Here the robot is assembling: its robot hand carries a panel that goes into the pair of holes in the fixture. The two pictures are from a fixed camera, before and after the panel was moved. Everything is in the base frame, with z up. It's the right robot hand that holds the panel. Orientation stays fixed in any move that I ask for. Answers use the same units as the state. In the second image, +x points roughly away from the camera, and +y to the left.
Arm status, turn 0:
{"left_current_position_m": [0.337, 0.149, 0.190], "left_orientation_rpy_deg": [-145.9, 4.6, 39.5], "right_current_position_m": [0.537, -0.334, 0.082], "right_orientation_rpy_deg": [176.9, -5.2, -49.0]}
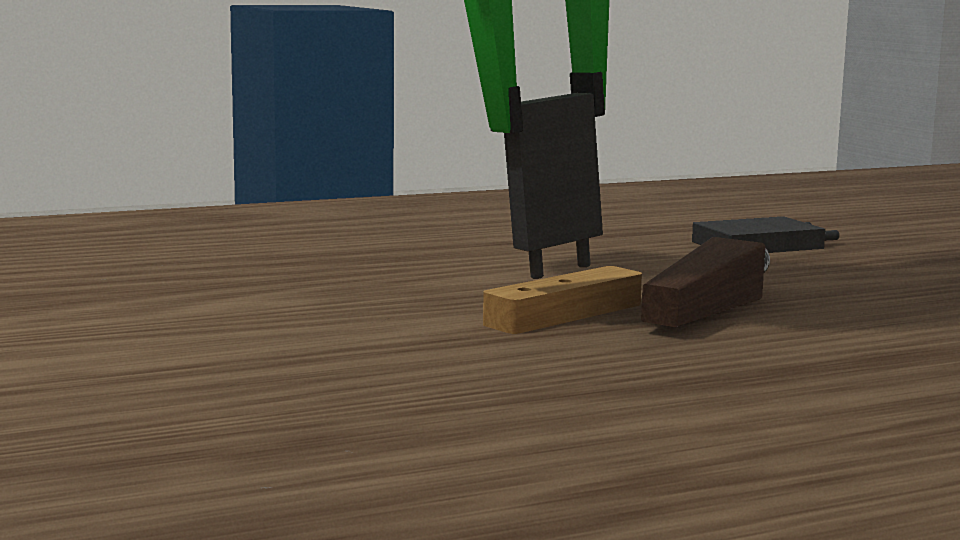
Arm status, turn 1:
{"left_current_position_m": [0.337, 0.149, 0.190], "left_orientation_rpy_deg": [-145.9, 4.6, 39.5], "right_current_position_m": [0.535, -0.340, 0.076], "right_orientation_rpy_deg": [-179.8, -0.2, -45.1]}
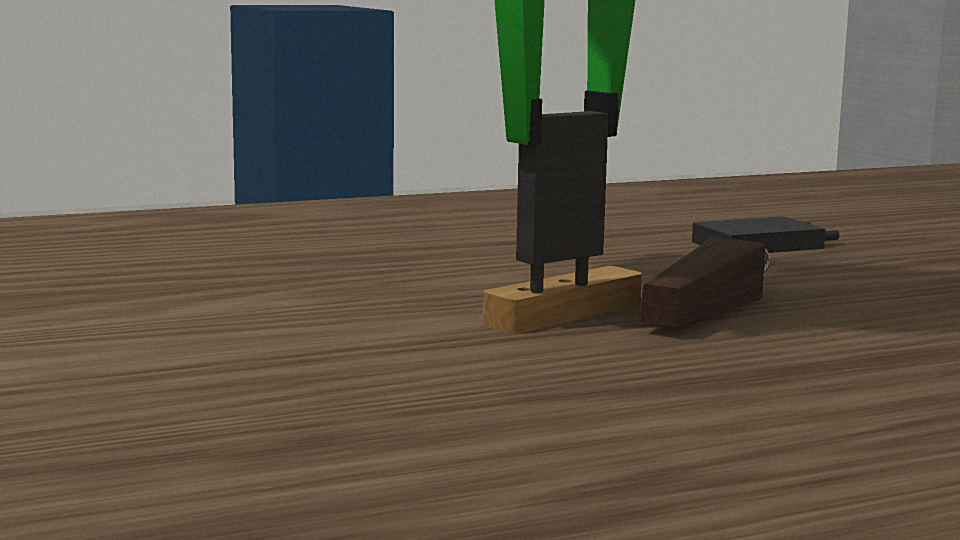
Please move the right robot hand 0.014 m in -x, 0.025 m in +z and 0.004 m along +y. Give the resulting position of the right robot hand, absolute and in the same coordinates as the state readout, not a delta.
[0.521, -0.336, 0.101]
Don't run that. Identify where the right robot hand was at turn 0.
[0.537, -0.334, 0.082]
